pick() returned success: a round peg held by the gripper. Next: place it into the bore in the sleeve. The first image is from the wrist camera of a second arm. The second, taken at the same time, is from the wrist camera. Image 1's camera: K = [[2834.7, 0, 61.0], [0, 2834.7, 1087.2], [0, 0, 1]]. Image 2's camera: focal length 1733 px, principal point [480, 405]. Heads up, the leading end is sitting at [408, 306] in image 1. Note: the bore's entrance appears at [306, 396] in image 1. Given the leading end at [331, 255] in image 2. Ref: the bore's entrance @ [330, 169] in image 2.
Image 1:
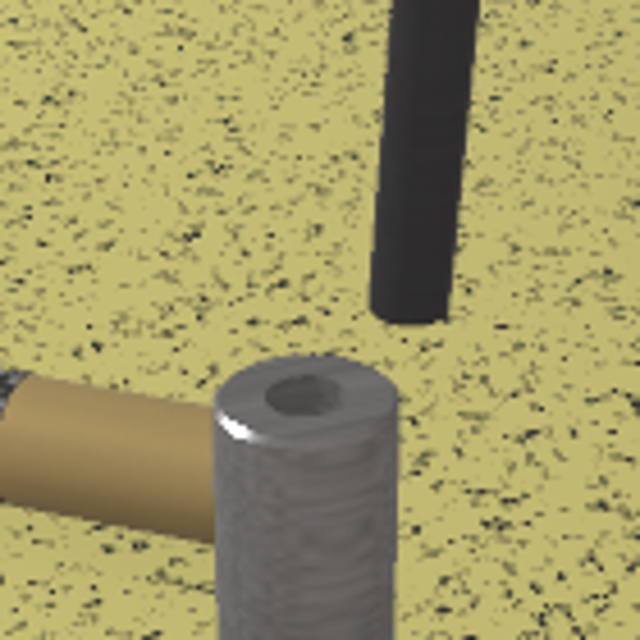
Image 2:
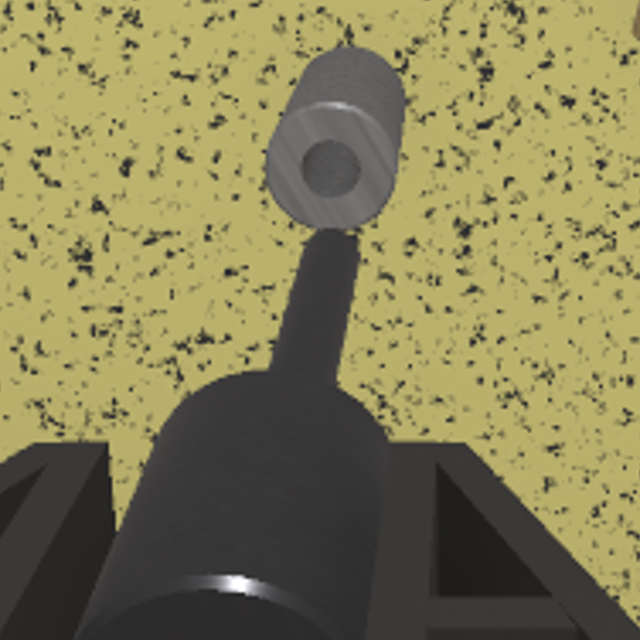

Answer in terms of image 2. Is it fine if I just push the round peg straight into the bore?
Not yet. Tilt the round peg's rear end 3.2° up in the image, pivoting on its leading end. Move the round peg 6 mm up in the image. Then push it straight in.
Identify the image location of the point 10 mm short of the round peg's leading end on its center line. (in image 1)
[422, 149]
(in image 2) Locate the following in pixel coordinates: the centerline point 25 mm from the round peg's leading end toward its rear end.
[304, 365]
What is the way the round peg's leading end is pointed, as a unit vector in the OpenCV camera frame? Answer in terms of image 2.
[0.00, -0.40, 0.92]
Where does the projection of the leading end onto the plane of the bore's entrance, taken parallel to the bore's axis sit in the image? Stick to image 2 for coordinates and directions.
[336, 237]
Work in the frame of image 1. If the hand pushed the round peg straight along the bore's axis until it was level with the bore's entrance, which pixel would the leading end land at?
[405, 399]
